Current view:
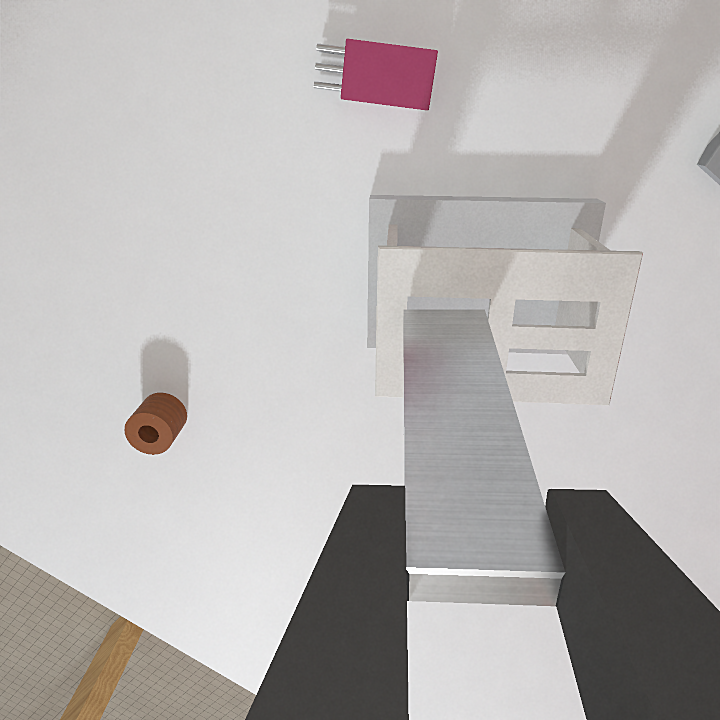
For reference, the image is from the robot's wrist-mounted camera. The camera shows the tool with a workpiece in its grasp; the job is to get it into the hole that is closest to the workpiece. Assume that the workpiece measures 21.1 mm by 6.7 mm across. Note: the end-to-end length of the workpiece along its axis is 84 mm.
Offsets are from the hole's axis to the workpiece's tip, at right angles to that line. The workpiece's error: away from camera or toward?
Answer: Away from the camera.

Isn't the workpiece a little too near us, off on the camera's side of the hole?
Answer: No

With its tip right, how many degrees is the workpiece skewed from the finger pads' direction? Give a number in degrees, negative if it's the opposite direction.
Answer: 0.0

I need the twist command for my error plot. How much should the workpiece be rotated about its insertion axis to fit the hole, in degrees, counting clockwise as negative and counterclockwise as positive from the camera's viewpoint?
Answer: -1.7°

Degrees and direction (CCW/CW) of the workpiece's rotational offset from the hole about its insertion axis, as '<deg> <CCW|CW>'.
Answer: 1.7 CCW

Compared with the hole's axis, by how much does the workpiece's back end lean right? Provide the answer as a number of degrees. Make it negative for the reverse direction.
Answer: -1.1

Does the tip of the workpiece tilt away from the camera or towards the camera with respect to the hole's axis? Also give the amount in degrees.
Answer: 4.8° towards
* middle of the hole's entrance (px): (447, 311)
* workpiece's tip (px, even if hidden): (443, 320)
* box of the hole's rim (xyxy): [406, 296, 490, 325]
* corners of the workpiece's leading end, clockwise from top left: (405, 310), (482, 310), (480, 329), (405, 329)
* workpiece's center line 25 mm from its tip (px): (450, 368)
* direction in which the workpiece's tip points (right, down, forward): [0.06, -0.50, 0.87]
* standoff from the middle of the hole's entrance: 3.1 mm
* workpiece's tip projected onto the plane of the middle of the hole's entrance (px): (442, 315)
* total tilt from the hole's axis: 4.9°
